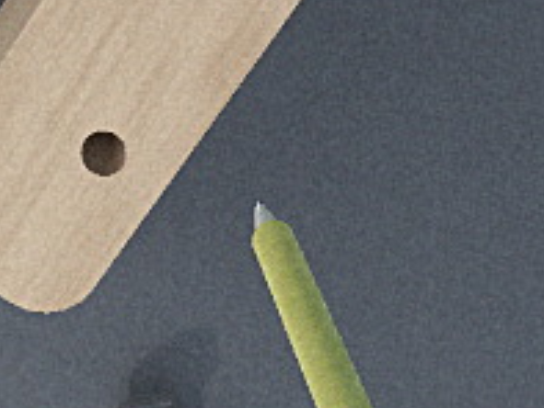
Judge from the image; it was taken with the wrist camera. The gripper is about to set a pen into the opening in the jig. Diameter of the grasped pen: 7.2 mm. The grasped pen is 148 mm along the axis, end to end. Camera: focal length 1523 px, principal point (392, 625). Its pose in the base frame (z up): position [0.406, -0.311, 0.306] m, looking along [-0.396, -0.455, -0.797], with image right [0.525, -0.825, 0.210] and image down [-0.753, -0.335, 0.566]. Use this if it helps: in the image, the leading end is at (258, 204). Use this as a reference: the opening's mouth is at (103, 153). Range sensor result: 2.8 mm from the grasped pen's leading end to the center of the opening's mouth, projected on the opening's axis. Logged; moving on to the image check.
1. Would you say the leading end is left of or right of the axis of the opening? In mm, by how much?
23 mm right
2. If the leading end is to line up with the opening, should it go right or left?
Left
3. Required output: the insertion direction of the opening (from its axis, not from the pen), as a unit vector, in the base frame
[0.00, 0.00, -1.00]
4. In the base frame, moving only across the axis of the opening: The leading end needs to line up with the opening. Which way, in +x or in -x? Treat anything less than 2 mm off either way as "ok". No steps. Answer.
-x
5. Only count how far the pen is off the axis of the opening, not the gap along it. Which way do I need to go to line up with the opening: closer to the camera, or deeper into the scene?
Closer to the camera.
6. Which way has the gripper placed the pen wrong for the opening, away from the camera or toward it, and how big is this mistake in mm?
Away from the camera, 15 mm.
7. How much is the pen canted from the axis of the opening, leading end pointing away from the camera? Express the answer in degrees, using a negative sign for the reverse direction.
-2
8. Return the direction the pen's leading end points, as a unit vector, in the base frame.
[0.02, 0.04, -1.00]
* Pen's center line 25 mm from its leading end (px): (282, 261)
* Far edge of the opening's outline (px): (111, 175)
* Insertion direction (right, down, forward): [-0.21, -0.57, 0.80]
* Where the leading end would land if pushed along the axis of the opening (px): (256, 198)
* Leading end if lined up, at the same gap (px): (104, 158)
